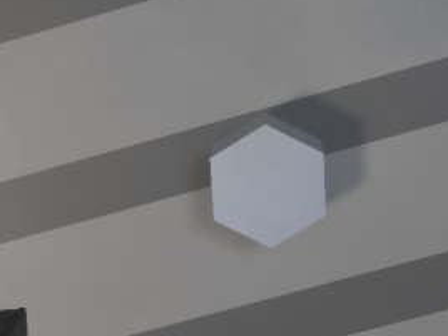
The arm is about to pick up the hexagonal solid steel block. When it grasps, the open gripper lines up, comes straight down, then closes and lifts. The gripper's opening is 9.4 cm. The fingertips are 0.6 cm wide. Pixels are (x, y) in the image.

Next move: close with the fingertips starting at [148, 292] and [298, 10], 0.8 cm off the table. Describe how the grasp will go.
It slips out as the fingers close.
